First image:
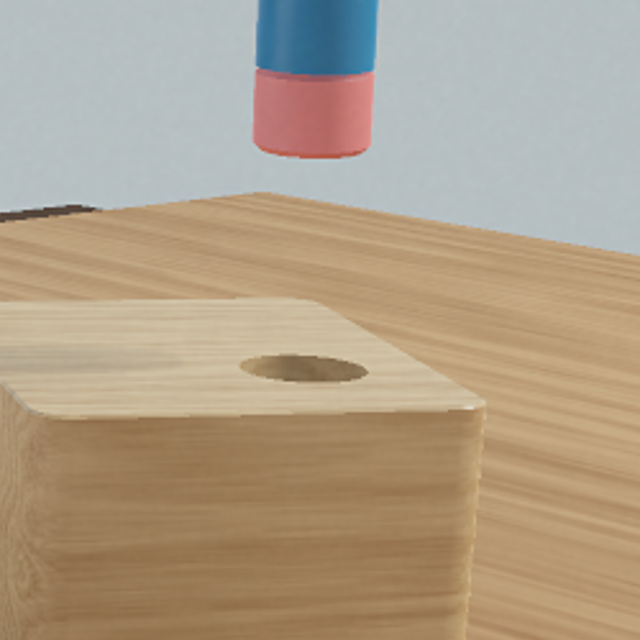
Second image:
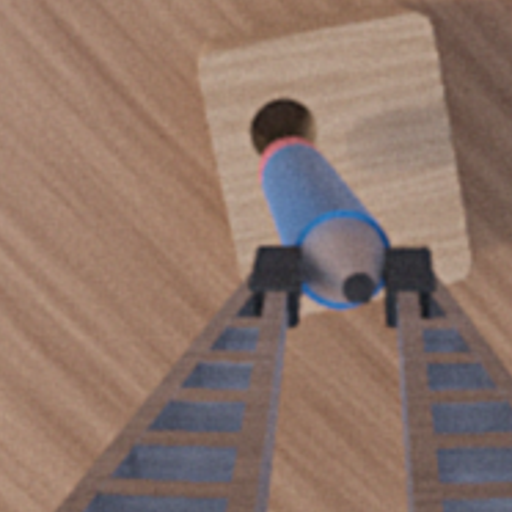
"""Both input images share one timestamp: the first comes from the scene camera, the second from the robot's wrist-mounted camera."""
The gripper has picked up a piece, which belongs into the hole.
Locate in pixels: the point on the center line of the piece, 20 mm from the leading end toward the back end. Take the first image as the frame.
(317, 15)

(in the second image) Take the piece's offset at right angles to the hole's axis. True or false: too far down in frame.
True

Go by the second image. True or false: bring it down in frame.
False

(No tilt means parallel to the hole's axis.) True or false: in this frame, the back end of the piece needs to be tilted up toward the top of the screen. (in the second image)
False

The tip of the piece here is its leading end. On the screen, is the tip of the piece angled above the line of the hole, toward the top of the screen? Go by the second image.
No

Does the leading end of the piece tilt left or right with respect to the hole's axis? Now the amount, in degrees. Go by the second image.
Left, 1°

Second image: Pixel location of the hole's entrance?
(283, 131)

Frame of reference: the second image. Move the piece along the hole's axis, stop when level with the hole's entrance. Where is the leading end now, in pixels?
(284, 147)

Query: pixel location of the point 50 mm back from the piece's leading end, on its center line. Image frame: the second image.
(312, 207)

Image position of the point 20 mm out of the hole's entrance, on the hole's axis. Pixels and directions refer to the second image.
(288, 144)

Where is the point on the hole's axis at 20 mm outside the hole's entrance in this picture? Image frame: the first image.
(311, 240)

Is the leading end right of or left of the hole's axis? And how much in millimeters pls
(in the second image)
Right, 0.1 mm

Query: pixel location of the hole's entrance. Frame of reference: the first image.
(303, 368)

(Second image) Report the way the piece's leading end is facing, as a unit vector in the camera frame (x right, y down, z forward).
[-0.17, -0.13, 0.98]

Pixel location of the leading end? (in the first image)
(311, 149)

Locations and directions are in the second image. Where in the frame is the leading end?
(292, 171)

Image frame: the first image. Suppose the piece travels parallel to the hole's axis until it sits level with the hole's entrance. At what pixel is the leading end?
(298, 362)

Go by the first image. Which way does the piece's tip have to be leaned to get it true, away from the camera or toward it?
Toward

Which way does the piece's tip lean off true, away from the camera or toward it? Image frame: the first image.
Away

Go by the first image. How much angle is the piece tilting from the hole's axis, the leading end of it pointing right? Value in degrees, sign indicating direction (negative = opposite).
+1
